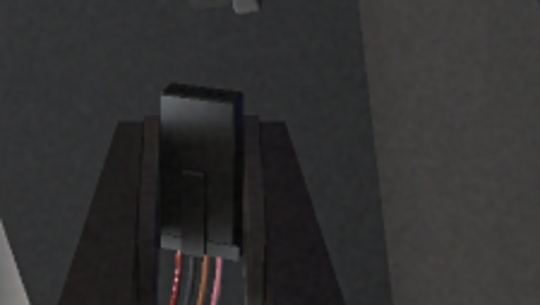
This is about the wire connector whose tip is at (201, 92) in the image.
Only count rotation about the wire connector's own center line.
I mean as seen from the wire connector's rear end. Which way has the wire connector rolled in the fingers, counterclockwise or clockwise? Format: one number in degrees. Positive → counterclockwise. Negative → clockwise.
18
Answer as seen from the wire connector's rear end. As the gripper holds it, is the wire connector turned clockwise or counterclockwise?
Counterclockwise
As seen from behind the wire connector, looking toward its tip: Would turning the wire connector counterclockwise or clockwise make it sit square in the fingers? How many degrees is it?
Clockwise, 18 degrees
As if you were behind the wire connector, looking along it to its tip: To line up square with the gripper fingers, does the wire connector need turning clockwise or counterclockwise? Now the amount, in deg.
Clockwise, 18 degrees
